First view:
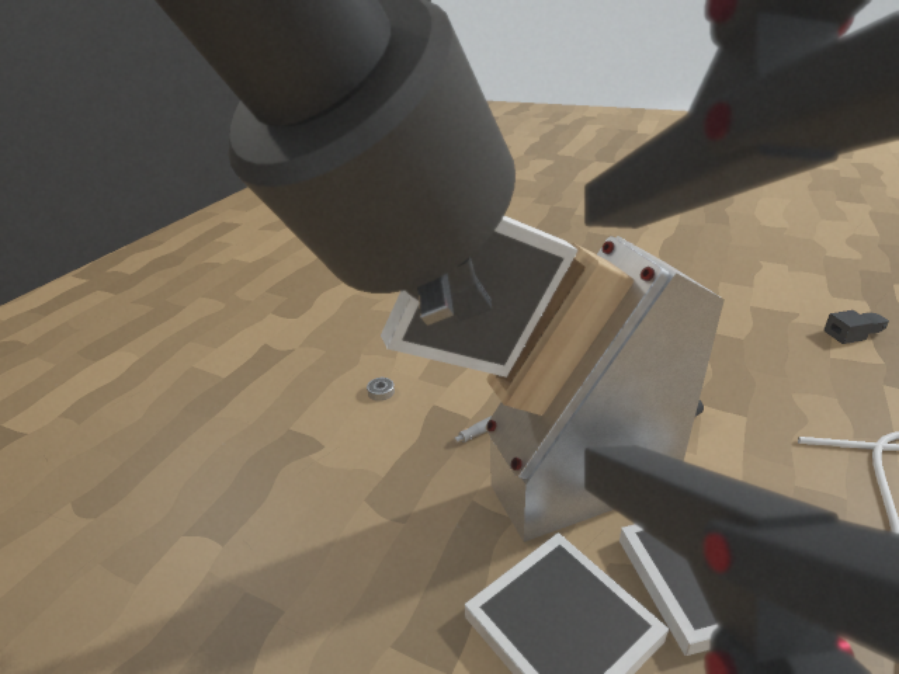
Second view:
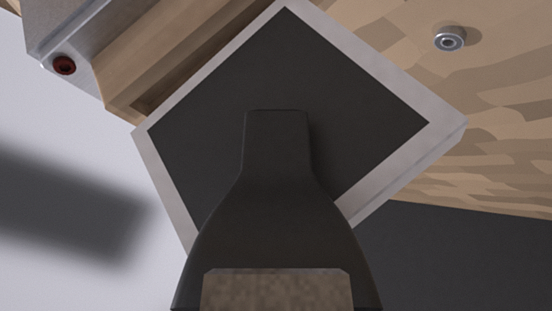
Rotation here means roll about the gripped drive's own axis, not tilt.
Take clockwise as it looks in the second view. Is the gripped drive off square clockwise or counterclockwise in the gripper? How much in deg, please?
25 degrees counterclockwise

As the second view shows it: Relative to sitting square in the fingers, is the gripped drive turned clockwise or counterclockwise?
counterclockwise
